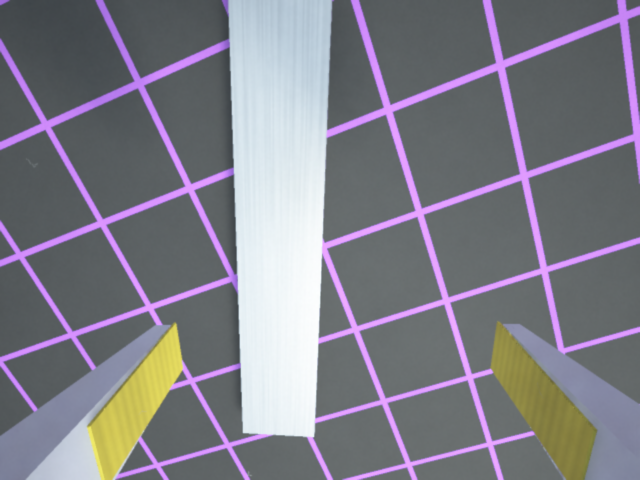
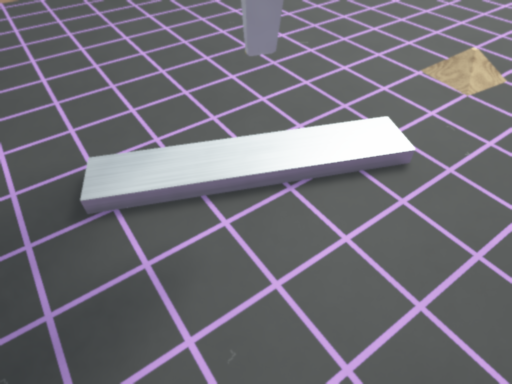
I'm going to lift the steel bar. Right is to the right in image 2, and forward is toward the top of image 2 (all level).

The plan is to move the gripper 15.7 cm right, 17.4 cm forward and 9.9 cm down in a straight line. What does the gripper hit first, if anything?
The table
